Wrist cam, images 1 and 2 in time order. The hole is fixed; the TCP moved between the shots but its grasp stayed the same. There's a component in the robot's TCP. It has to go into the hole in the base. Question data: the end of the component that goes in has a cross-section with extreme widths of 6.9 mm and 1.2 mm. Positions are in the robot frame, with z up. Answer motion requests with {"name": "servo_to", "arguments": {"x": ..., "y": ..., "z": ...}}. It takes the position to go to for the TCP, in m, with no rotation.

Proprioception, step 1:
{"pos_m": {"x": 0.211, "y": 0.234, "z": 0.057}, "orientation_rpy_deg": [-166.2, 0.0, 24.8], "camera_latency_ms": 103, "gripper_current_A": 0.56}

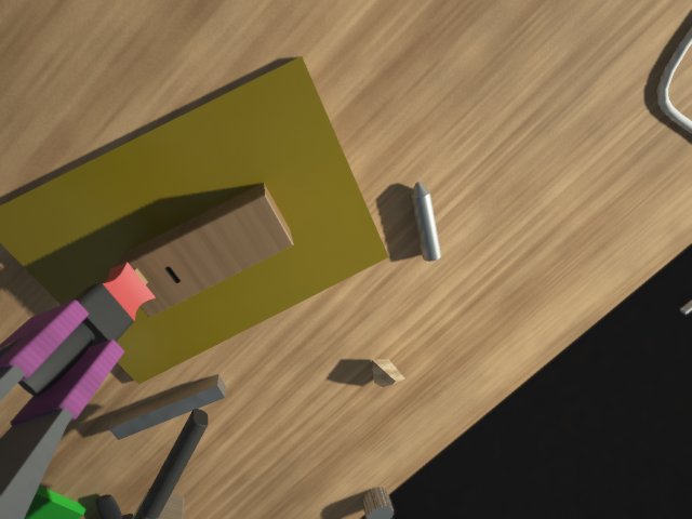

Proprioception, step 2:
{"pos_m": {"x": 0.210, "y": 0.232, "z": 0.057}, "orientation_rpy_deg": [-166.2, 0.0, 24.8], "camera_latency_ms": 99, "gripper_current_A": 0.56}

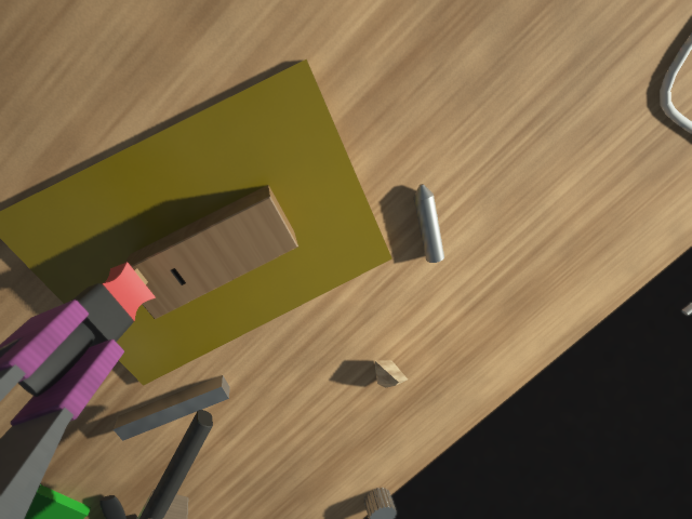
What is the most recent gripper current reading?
0.56 A

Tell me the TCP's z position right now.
0.057 m

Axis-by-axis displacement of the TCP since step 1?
{"x": -0.001, "y": -0.002, "z": 0.000}

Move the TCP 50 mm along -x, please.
{"name": "servo_to", "arguments": {"x": 0.160, "y": 0.232, "z": 0.057}}
